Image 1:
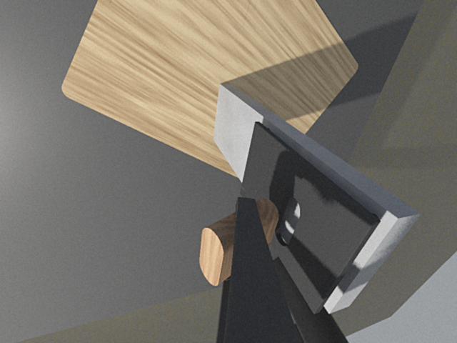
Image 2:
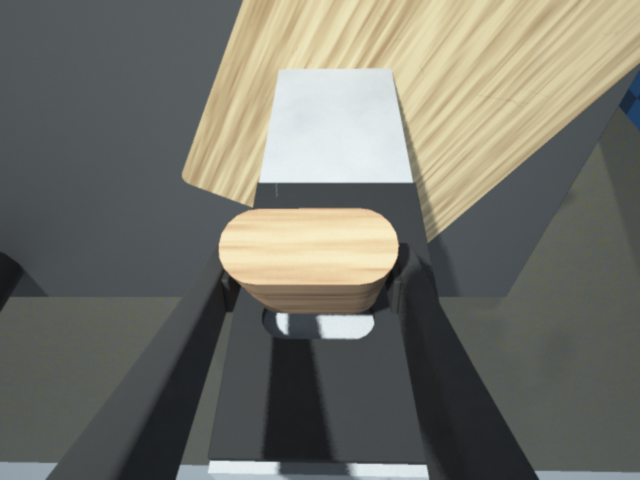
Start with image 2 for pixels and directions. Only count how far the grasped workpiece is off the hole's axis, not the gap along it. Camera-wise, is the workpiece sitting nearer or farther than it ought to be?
farther

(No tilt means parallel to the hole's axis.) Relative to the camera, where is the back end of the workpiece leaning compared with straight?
Toward the camera

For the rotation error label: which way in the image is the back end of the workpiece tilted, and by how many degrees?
Left, 2°

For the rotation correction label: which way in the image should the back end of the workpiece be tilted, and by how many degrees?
Right, 2°
